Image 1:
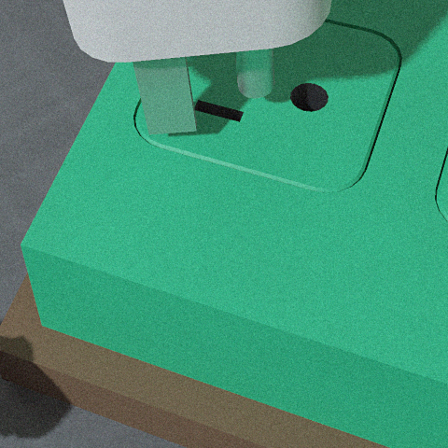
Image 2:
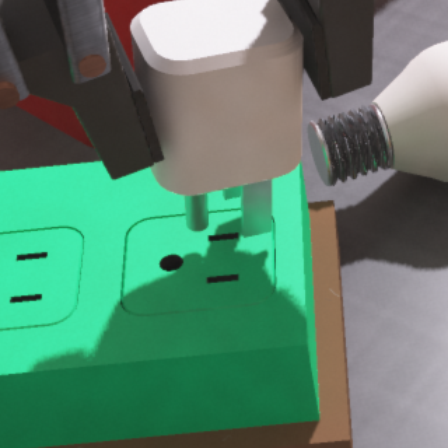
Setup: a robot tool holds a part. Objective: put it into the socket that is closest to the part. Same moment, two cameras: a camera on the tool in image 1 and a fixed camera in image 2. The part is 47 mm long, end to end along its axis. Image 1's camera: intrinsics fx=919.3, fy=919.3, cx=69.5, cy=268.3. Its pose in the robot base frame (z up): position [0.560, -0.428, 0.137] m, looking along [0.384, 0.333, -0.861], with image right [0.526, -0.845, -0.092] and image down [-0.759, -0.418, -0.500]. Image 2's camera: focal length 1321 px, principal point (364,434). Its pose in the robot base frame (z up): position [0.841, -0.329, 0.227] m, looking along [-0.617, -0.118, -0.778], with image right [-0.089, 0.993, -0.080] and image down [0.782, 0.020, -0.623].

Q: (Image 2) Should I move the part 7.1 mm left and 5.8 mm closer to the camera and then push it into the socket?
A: Not yet. Tilt the part's tail end 8 degrees left, pivoting on its leading end. Twist it 19 degrees clockwise, as seen from its tail end. Then make that move, and push it straight in.
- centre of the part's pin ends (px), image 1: (212,91)
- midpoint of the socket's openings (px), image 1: (268,86)
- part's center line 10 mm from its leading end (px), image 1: (205,37)
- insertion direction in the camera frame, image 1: [0.09, 0.50, 0.86]
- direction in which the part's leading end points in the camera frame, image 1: [0.22, 0.53, 0.82]
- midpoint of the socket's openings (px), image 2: (198,260)
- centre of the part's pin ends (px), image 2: (224,219)
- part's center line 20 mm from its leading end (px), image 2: (221,143)
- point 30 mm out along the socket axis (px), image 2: (171,147)
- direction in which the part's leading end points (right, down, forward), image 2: [-0.05, 0.64, 0.77]
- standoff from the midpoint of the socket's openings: 4.3 mm
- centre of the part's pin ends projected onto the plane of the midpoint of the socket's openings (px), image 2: (227,234)
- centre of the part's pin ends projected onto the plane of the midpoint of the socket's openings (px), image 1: (211,111)
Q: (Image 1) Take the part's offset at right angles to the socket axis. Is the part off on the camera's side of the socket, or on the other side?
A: the camera's side
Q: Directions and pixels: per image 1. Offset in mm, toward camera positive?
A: 5.2 mm
